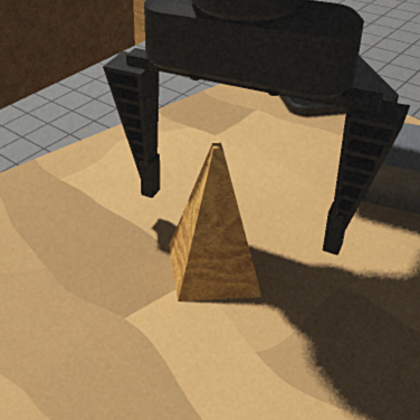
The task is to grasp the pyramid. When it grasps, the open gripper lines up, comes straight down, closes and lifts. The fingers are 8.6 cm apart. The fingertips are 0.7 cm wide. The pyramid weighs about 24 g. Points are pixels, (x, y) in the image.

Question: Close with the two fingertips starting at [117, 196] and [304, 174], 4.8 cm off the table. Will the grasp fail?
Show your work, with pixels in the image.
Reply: Way in: clear.
The fingers overlap it by 2.4 cm from their tips.
Width at the pads: 1.5 cm
Once gripped, the pads press on it about 15° from head-on.
Weight: about 24 g
Center of mass: [214, 238], 0.4 cm horizontally from the middle of where it's gripped
The pads can hold that.
Answer: No.
